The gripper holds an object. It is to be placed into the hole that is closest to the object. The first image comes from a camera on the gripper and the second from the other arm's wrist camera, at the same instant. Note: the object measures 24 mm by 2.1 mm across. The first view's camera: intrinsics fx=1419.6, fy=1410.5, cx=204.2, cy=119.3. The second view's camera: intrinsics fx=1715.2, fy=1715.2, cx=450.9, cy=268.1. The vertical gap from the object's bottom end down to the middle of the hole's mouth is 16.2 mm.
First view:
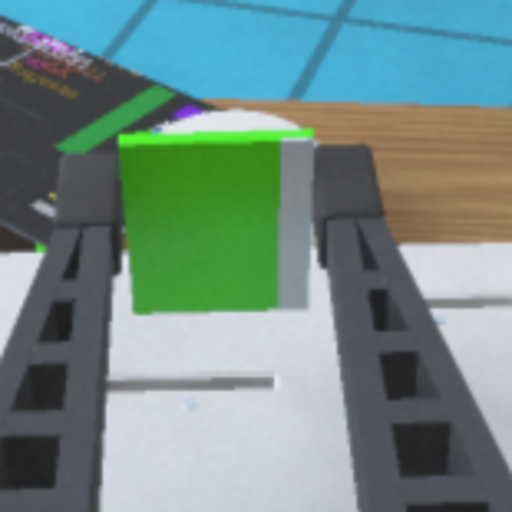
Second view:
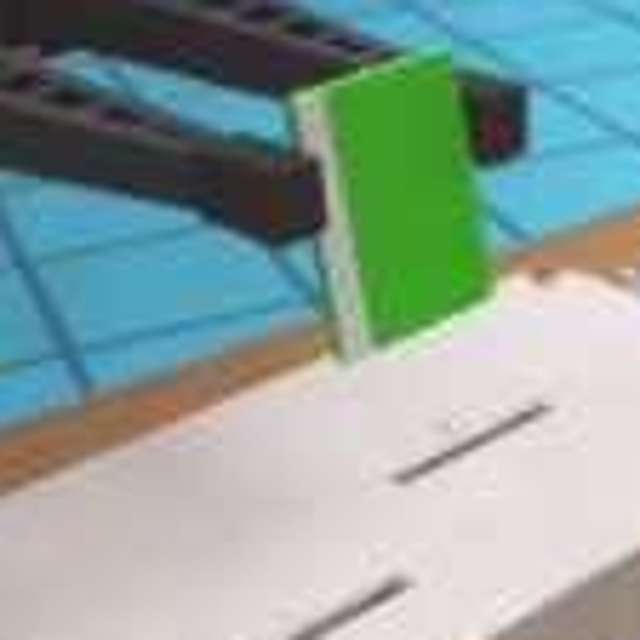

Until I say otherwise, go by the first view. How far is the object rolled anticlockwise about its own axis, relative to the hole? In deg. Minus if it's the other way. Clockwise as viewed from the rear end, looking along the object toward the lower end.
1
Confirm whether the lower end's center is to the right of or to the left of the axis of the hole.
right
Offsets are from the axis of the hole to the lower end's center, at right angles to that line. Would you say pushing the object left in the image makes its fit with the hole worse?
No
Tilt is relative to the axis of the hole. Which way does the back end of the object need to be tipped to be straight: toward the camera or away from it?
The back end needs to be tipped away from the camera.
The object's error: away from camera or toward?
Toward the camera.
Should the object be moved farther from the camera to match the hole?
Yes
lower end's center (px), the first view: [220, 307]
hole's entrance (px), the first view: [189, 381]
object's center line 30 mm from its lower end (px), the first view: [216, 147]
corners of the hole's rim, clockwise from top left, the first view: [106, 376], [273, 373], [273, 385], [105, 388]
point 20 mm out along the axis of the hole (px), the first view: [183, 274]
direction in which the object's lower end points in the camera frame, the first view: [0.02, 0.75, 0.66]
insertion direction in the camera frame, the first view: [0.03, 0.84, 0.54]
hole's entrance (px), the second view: [471, 440]
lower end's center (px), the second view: [418, 330]
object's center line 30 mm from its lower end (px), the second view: [372, 88]
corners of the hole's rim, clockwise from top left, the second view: [390, 474], [534, 402], [548, 408], [403, 481]
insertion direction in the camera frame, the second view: [0.06, 0.91, 0.40]
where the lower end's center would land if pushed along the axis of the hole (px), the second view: [427, 447]
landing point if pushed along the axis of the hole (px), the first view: [223, 393]
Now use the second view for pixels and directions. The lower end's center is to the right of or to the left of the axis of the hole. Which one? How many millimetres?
left, 6 mm
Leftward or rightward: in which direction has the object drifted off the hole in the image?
Leftward
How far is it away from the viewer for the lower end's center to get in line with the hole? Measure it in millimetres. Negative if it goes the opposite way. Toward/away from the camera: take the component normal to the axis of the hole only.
1
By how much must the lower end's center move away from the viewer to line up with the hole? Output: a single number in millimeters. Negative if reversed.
1
